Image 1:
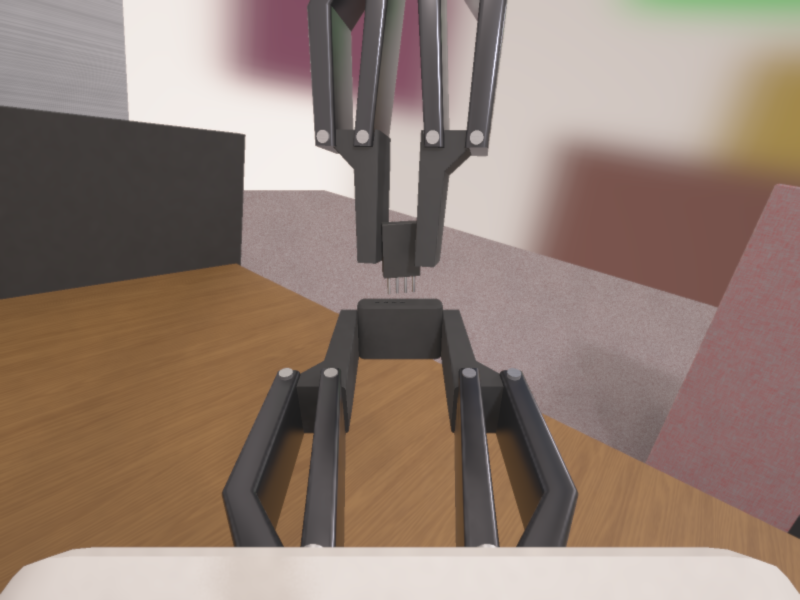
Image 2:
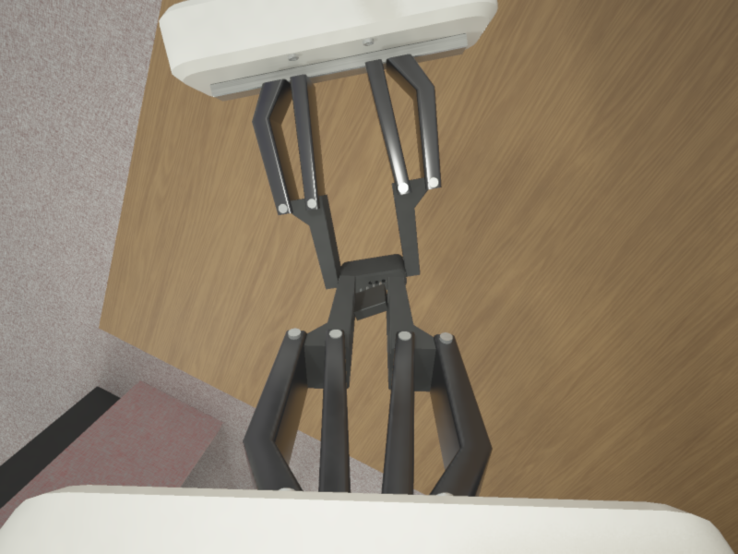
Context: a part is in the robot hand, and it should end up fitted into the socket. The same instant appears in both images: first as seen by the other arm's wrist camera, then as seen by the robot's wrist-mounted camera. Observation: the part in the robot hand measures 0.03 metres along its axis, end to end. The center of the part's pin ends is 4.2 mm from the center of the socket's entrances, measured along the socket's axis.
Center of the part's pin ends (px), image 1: x=401, y=292
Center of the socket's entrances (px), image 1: x=389, y=302
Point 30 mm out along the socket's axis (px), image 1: x=389, y=231
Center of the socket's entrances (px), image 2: x=380, y=281
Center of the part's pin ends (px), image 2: x=370, y=286
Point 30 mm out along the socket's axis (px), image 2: x=381, y=308
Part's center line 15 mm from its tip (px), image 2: x=371, y=298
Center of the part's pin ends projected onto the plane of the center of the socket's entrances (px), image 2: x=370, y=283
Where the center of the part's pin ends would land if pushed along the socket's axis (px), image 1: x=401, y=302

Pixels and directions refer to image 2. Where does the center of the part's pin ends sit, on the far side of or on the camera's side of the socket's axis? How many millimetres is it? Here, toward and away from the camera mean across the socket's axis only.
0.8 mm to the far side

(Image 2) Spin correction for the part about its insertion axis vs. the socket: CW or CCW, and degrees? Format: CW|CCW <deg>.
CW 11

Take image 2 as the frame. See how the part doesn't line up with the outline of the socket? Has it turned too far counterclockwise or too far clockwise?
counterclockwise

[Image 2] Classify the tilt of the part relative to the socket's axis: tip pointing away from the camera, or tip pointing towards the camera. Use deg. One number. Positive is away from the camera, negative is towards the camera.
3

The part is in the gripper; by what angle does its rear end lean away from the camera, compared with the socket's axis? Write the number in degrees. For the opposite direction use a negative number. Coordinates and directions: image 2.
-3

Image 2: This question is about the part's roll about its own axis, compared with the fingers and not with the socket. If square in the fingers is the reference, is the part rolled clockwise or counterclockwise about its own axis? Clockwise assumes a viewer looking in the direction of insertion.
Counterclockwise

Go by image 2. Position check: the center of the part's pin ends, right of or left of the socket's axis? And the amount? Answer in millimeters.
4.8 mm left

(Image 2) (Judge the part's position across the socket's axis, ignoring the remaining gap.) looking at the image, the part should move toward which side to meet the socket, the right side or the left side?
the right side

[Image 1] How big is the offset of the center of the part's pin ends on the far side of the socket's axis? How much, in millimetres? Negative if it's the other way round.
-0.1
